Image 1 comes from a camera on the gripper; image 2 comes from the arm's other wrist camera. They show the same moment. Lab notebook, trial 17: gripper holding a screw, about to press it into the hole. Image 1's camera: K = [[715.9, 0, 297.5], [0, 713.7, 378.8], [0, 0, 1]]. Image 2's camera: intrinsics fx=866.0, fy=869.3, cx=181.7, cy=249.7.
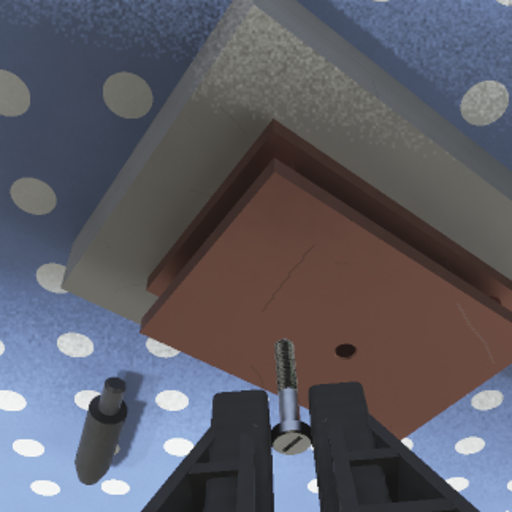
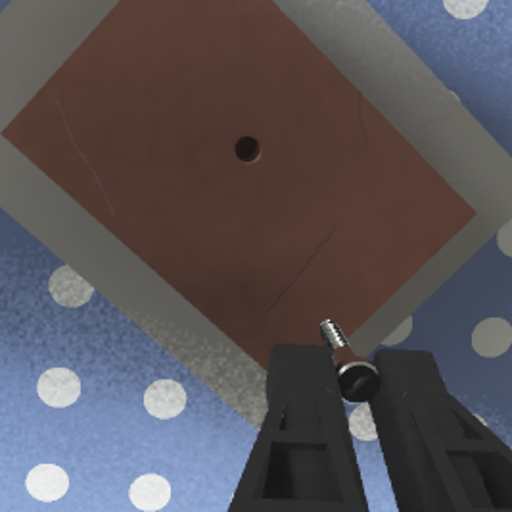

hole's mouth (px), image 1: (345, 351)
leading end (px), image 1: (284, 345)
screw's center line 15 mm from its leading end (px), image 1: (290, 422)
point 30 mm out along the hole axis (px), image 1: (359, 483)
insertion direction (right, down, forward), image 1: [-0.04, -0.76, 0.65]
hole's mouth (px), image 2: (247, 149)
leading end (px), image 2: (328, 329)
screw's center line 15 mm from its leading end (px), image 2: (351, 371)
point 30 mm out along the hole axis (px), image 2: (281, 189)
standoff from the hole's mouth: 18.4 mm
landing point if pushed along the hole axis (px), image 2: (302, 288)
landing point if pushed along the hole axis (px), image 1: (281, 267)
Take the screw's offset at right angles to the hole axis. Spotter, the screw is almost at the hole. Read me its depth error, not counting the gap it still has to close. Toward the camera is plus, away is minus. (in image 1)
+22.4 mm
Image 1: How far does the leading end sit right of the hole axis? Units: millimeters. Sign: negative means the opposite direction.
-10.4
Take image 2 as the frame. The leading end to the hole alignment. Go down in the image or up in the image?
up
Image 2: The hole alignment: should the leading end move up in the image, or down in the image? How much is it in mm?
up, 22.8 mm
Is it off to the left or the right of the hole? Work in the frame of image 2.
right
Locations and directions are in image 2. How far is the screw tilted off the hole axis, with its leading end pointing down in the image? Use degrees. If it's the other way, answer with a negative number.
0
